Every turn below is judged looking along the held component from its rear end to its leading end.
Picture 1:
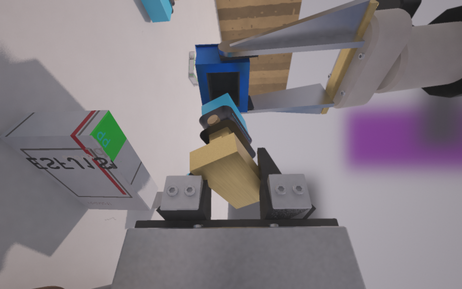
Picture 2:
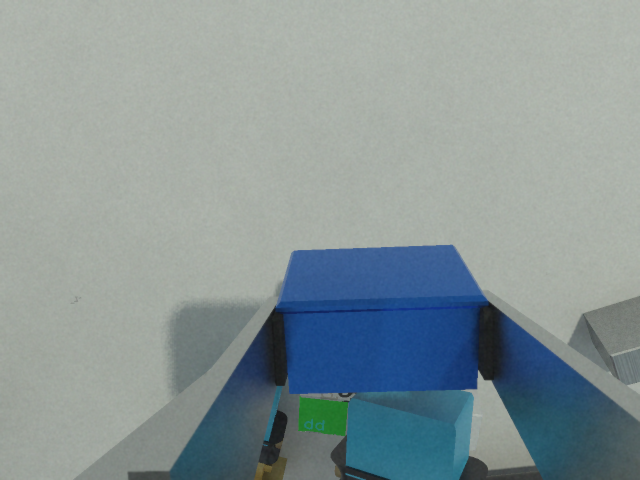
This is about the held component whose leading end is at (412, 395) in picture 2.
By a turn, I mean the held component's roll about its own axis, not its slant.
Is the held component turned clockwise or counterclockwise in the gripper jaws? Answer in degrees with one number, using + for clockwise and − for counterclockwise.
-25

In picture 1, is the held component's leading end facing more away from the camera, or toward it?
away
